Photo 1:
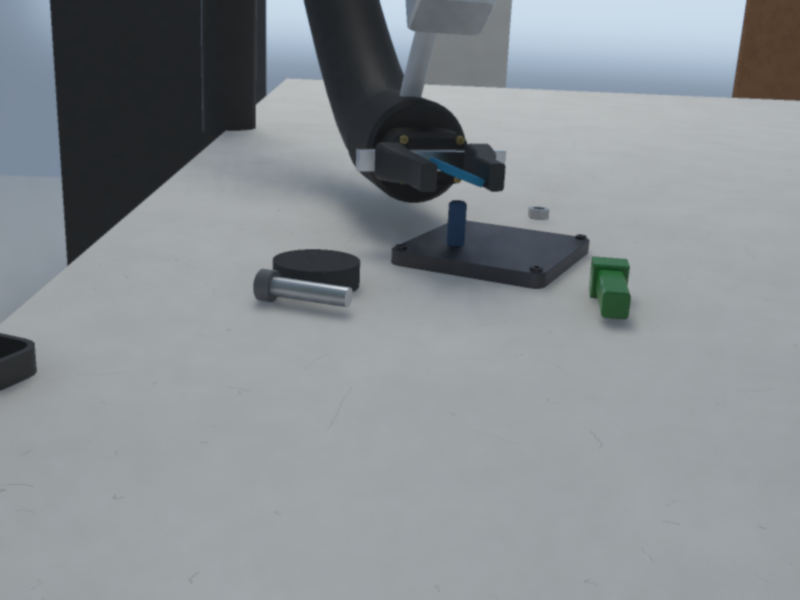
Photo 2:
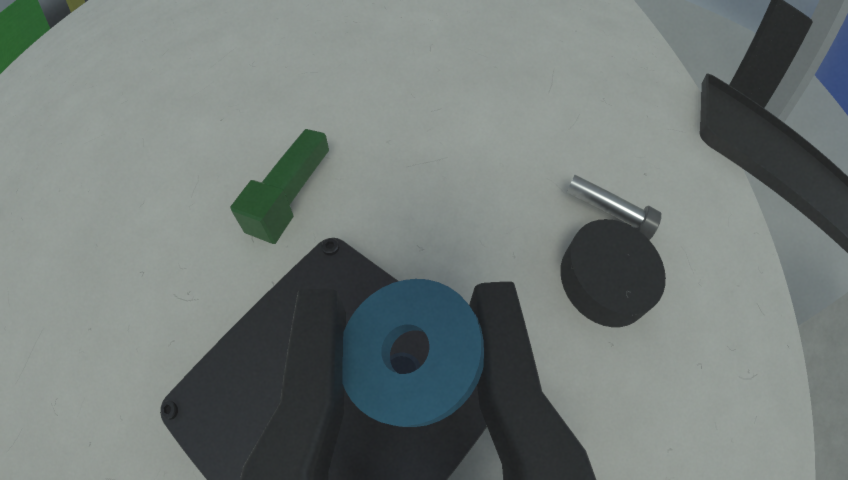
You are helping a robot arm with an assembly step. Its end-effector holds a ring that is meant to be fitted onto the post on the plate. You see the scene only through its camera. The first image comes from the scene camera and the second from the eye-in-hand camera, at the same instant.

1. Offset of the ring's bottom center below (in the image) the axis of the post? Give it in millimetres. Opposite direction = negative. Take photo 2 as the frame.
-0.2

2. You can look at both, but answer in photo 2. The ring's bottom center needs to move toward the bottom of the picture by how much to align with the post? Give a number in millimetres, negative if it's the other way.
0.2

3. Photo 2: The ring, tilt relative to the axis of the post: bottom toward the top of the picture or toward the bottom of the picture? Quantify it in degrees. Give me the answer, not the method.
2 deg up

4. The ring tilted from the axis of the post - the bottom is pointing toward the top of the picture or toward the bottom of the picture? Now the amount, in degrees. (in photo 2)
2 deg up

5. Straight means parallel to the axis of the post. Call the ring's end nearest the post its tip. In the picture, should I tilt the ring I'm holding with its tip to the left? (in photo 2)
Yes

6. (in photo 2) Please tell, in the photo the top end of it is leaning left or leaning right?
left
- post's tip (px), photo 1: (458, 201)
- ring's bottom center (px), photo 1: (454, 176)
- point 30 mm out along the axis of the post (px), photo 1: (461, 145)
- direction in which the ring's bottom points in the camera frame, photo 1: [-0.39, 0.90, 0.17]
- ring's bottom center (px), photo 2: (412, 353)
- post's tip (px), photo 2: (401, 370)
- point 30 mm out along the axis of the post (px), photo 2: (396, 328)
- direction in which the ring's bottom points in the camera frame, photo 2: [0.34, 0.50, 0.80]
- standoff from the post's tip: 13.7 mm
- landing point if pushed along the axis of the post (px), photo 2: (412, 369)
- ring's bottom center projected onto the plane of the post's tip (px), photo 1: (453, 201)
